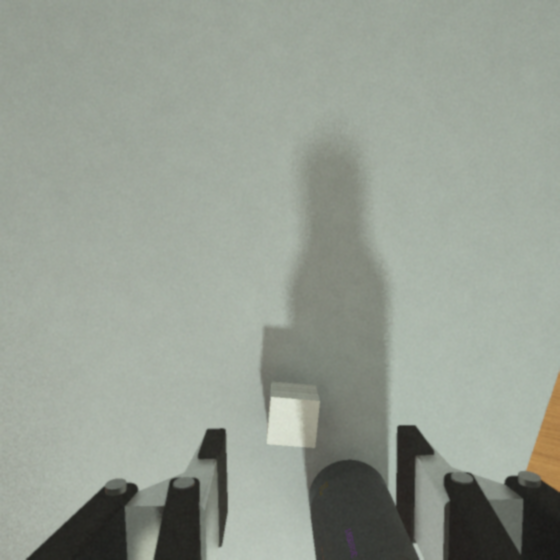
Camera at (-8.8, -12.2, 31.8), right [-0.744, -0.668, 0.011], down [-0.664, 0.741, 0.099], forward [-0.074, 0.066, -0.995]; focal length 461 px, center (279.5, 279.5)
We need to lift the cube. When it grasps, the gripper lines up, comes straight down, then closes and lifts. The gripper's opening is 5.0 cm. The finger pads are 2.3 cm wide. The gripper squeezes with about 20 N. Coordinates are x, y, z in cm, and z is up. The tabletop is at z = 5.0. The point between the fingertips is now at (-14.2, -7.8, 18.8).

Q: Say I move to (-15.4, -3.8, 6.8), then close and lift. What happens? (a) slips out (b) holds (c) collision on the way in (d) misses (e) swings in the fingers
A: c

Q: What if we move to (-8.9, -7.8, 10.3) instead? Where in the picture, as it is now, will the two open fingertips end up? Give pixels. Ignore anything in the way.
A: (160, 306) and (266, 304)
